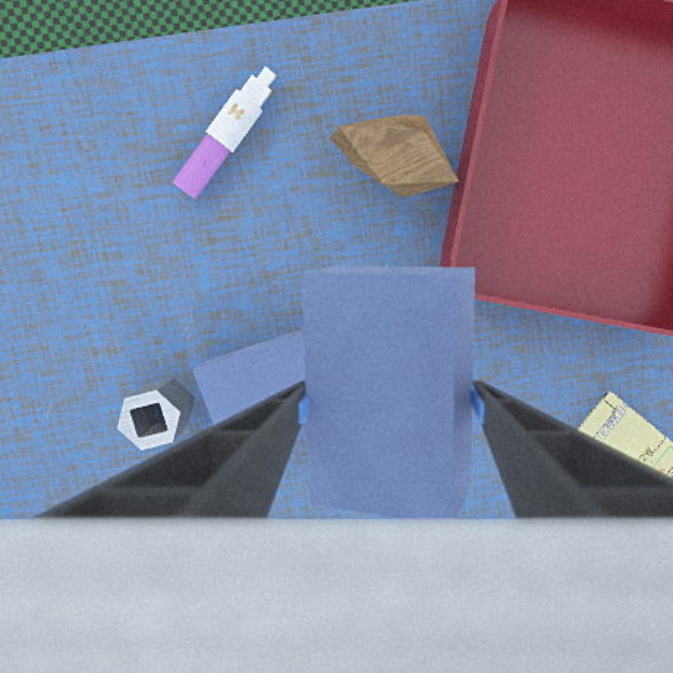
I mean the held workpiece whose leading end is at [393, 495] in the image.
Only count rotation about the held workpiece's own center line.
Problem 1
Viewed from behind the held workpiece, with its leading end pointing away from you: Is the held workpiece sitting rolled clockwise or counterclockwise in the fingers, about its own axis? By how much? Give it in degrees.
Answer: 18° clockwise
